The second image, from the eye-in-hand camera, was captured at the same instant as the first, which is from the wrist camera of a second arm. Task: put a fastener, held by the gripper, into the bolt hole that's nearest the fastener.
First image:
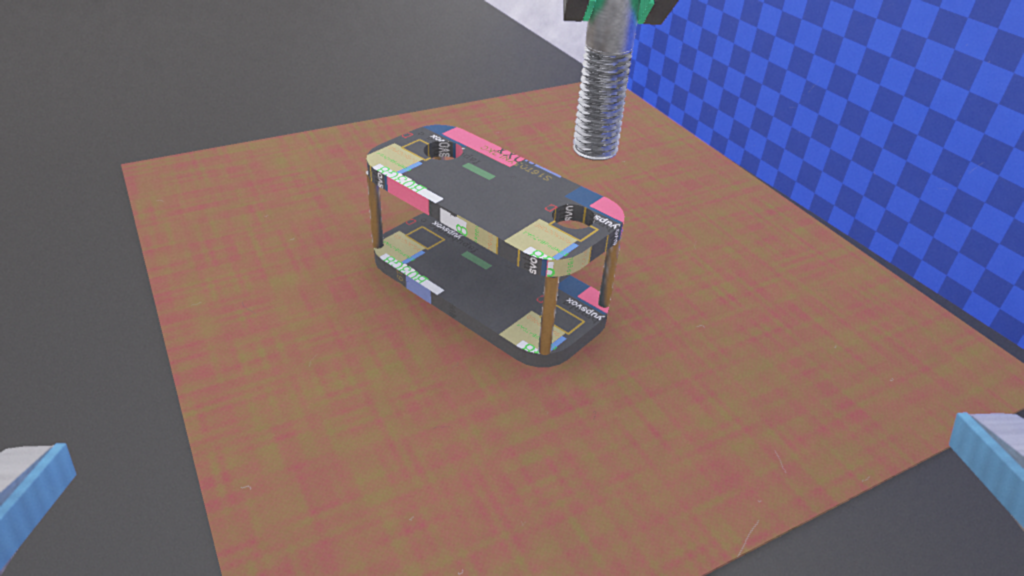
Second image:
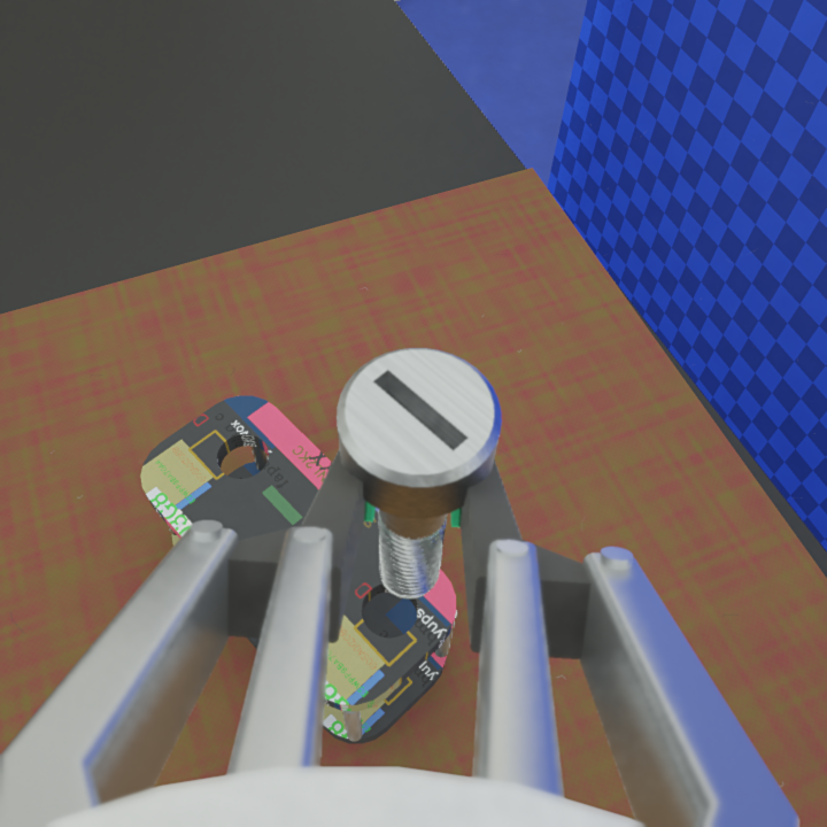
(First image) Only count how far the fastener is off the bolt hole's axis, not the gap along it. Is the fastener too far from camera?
Yes
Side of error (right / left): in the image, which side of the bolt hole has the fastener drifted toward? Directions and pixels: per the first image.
Right
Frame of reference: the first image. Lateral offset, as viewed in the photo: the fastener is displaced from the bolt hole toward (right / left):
Right
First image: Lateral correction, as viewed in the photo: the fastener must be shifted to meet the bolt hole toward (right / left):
Left
